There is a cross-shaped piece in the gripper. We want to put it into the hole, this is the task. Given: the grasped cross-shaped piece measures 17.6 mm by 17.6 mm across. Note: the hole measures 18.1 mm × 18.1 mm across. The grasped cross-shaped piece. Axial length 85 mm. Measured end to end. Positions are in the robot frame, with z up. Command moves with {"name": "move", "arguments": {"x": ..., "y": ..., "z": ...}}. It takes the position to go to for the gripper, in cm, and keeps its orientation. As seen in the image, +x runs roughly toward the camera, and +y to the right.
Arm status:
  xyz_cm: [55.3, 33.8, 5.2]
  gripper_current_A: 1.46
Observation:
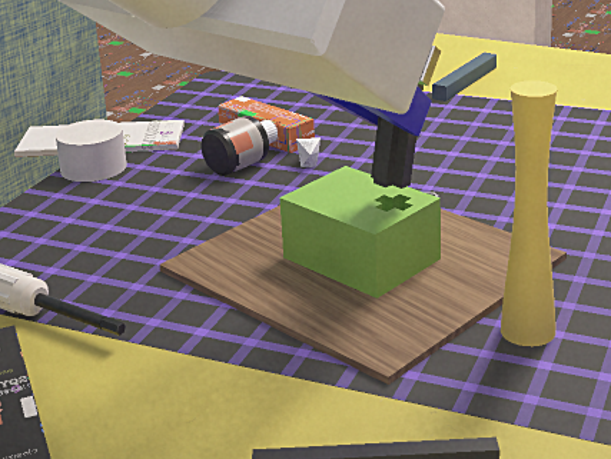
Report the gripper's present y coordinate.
33.8 cm
